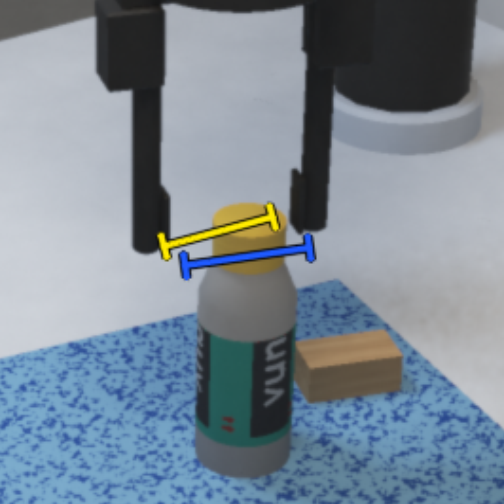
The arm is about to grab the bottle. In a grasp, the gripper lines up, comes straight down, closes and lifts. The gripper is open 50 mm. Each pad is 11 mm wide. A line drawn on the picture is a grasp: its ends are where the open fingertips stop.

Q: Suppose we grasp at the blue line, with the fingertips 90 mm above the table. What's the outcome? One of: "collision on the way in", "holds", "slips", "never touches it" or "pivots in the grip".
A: holds
